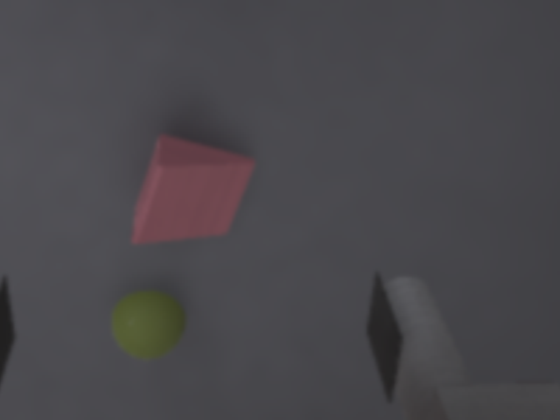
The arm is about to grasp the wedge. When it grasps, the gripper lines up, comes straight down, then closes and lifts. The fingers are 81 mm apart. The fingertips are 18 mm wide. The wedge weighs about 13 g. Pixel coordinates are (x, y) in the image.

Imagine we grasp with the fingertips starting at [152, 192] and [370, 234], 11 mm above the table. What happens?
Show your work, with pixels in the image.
Way in: a finger hits the wedge at [154, 185].
Answer: A finger hits the wedge on the way in.
